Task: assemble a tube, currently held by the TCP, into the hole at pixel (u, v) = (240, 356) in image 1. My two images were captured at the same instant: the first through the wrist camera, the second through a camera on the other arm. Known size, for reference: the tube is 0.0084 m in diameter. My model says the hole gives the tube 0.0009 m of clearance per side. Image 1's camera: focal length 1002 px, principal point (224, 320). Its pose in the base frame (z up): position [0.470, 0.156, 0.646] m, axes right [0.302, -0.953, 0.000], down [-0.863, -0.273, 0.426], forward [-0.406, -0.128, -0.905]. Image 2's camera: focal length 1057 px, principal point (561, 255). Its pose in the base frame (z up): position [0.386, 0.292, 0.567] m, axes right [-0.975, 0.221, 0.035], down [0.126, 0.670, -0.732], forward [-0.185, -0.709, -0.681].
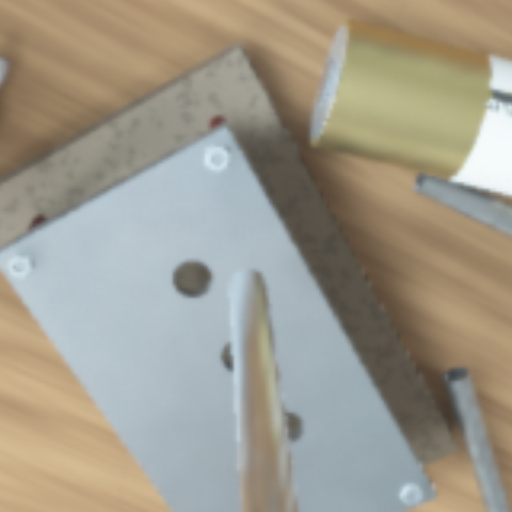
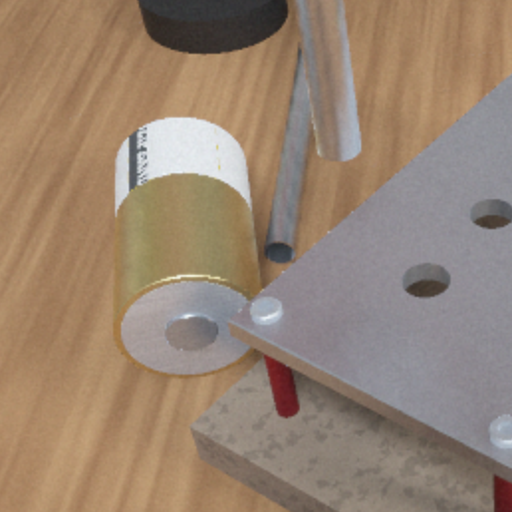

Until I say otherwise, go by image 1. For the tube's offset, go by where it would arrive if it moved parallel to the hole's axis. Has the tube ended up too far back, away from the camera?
No
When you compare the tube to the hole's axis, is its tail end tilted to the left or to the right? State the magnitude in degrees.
right, 1°
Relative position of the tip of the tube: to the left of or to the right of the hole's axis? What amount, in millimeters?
right, 2.4 mm
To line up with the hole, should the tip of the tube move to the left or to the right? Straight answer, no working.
left
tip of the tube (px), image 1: (247, 286)
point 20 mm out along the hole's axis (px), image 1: (241, 394)
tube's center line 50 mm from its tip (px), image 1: (258, 398)
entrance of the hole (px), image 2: (492, 213)
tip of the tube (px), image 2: (339, 148)
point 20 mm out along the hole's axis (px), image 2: (491, 141)
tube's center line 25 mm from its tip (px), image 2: (323, 33)
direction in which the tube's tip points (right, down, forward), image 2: [-0.03, 0.74, 0.67]
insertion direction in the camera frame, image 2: [-0.03, 0.73, 0.68]
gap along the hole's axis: 28.9 mm
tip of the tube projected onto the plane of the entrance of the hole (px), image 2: (354, 258)
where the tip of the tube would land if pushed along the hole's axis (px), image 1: (245, 240)
